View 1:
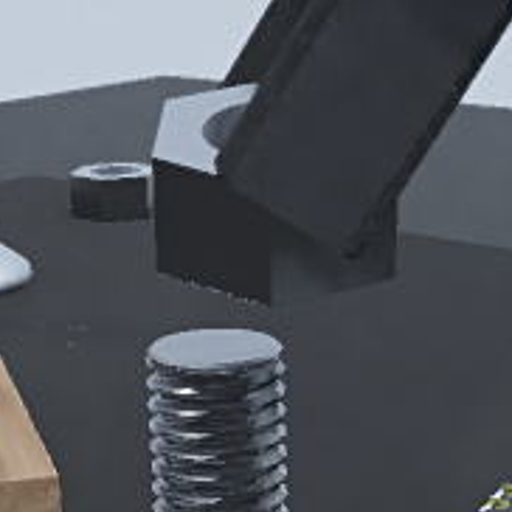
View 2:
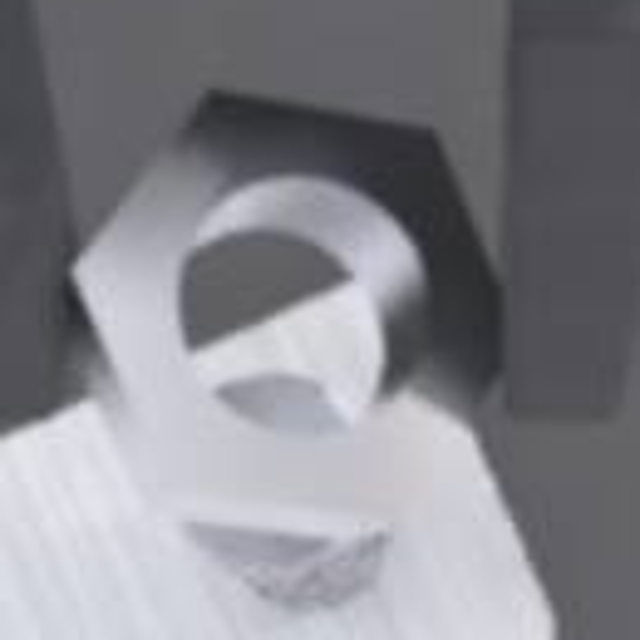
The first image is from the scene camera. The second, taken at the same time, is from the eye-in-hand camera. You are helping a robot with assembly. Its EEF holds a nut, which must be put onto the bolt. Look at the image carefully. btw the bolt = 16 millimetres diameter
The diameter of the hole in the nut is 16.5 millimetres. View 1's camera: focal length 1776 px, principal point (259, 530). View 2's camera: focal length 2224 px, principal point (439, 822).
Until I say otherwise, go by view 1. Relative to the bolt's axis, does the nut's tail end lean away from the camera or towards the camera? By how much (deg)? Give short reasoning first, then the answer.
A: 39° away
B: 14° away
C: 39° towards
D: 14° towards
If it were straight, the nut would be seen about 77° from end-on
It's seen about 63° from end-on
Its tail end leans 77 - 63 = 14° towards the camera, so its leading end points away from the camera
Final answer: D
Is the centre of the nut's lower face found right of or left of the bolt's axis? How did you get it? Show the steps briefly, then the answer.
Leading end at (278, 245), bolt at (214, 345)
Gap along the axis ≈ 11.4 mm
Pushed straight on, it lands at (280, 344)
Its miss has a component of 66.1 px right
Scale that way ≈ 8.82 px/mm
Offset = 66.1 / 8.82 = 7.5 mm
Final answer: Right
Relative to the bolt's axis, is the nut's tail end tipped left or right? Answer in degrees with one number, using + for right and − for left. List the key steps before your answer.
Leading end at (278, 245)
10 mm back along its center line: (278, 161)
If it were straight, that would be at (276, 154)
The difference has a component of 1.8 px right
At about 9.24 px/mm, that's 1.8 / 9.24 = 0.2 mm
Its tail end leans asin(0.2 / 10) = 1° that way, so its leading end points left
Final answer: +1
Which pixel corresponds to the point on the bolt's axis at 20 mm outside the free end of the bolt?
(208, 168)
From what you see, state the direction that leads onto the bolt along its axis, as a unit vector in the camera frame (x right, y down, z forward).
[0.03, 0.93, 0.37]
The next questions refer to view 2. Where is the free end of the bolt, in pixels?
(270, 472)
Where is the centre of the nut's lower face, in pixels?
(266, 346)
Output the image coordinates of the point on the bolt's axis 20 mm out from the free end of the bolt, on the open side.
(248, 436)
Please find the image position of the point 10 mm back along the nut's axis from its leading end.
(294, 318)
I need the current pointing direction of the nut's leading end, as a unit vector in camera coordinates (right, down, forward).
[-0.25, -0.03, 0.97]
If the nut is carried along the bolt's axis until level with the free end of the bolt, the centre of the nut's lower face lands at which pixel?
(277, 372)
